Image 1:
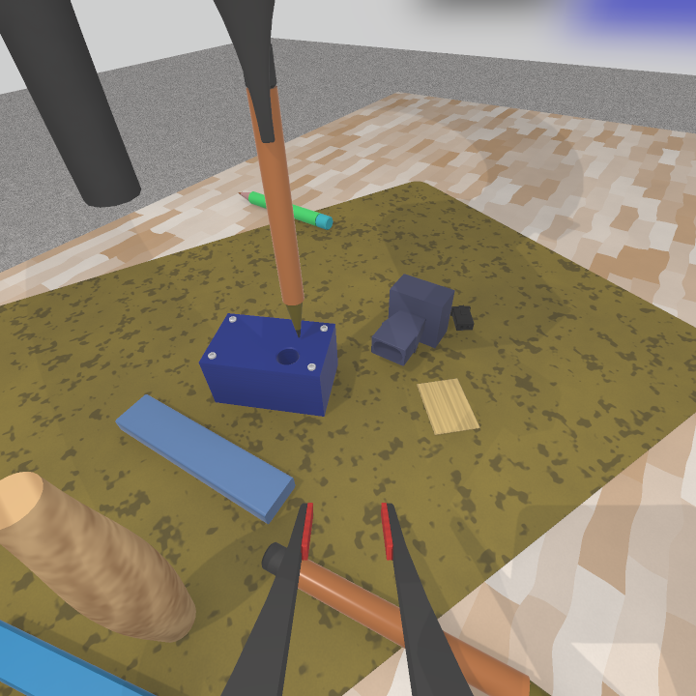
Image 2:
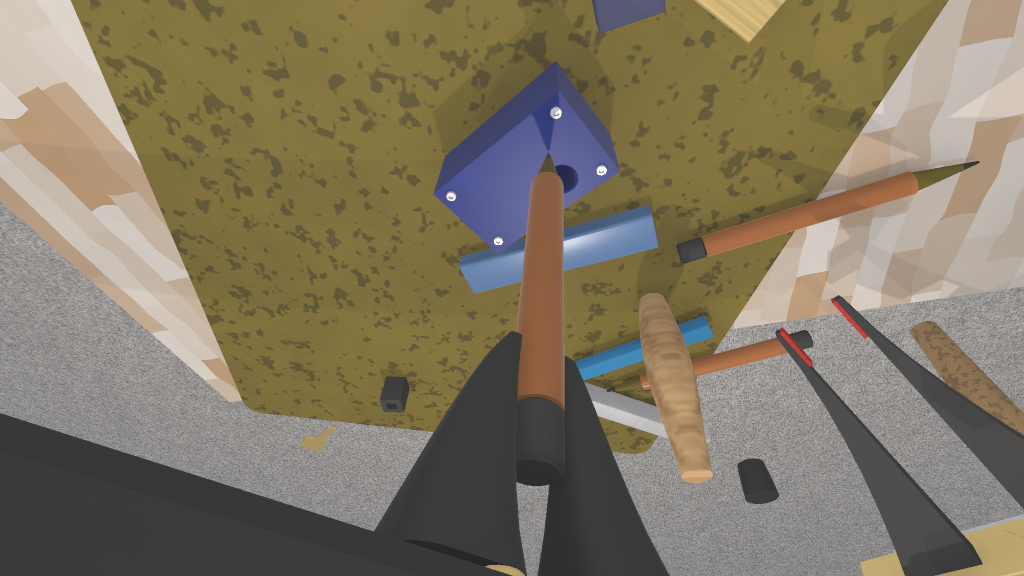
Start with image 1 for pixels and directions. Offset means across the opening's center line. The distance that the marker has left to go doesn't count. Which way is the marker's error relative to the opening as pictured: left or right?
Right

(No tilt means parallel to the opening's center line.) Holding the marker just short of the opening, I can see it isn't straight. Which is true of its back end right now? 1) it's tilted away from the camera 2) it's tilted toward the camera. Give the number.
1

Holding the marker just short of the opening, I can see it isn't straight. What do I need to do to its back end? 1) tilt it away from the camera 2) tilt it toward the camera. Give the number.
2

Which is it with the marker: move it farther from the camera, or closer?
Move it closer to the camera, 10.9 mm.

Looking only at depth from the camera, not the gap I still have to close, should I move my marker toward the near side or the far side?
Toward the near side.

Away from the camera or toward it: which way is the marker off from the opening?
away
